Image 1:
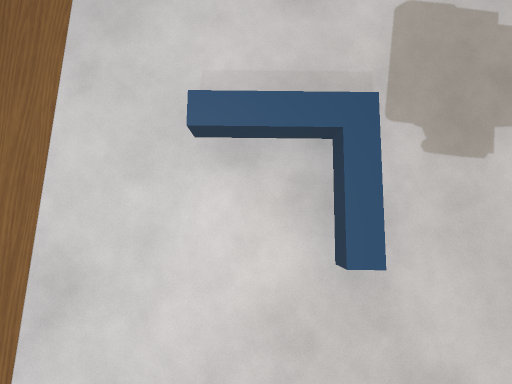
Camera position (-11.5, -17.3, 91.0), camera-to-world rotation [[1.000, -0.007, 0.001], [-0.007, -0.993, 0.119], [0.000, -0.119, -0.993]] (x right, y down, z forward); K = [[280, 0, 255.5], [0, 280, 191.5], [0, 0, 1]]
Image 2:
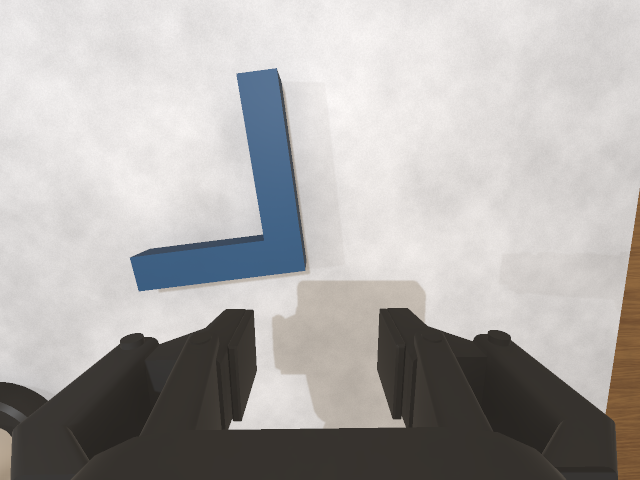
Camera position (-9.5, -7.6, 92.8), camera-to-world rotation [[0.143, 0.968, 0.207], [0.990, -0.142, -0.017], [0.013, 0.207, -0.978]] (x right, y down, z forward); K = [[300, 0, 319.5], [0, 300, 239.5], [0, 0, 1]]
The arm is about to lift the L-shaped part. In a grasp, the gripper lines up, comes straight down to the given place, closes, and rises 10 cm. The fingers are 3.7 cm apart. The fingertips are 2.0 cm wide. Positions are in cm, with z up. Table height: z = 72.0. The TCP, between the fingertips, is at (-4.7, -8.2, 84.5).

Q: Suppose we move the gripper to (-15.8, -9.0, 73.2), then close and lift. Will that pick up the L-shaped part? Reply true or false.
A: false

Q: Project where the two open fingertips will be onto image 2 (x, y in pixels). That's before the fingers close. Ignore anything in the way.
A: (245, 72) and (307, 72)

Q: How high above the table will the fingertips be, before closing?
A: 1.2 cm

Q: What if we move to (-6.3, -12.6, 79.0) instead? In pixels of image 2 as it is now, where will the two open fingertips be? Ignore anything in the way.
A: (181, 260) and (260, 260)

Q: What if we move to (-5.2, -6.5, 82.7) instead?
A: (312, 292) and (415, 292)
